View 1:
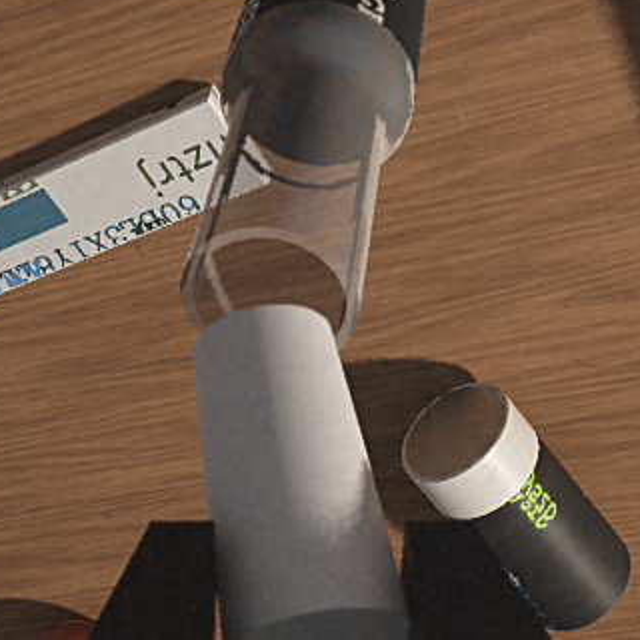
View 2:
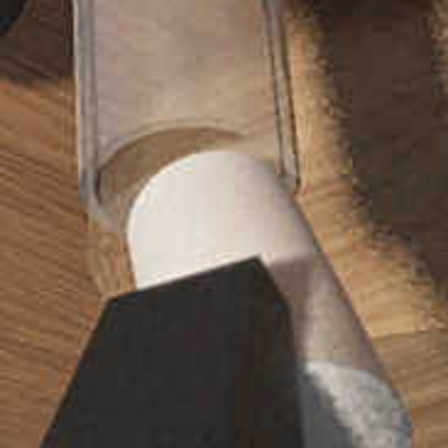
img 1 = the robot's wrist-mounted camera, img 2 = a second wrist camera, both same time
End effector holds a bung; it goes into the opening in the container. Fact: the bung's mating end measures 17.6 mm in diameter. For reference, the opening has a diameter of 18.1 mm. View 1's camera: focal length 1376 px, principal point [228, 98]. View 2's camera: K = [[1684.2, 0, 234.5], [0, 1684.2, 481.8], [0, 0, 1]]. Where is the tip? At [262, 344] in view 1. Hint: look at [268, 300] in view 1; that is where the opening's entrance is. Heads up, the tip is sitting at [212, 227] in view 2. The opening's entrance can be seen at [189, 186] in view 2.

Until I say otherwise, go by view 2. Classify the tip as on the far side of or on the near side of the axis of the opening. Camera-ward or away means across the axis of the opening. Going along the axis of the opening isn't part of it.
Near side
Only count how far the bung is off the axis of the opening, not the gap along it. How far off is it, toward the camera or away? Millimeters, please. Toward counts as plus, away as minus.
+1 mm
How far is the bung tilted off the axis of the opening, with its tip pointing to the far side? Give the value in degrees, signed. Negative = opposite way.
23
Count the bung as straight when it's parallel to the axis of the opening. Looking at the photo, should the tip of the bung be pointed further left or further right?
It should be pointed further right.
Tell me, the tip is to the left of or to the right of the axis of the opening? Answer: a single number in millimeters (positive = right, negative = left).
2
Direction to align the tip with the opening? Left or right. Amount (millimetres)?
2 mm left
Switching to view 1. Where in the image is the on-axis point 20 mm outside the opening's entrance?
[240, 424]
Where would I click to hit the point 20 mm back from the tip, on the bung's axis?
[293, 510]
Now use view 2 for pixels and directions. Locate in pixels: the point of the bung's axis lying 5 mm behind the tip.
[223, 256]
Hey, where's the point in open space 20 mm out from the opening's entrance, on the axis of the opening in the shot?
[201, 371]
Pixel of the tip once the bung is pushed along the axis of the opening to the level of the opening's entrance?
[209, 180]
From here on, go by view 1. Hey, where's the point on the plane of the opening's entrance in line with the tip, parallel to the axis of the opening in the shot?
[269, 313]
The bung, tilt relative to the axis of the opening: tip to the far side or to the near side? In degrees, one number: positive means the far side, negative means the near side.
-14
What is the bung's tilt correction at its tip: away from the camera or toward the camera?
The tip needs 14° away from the camera.
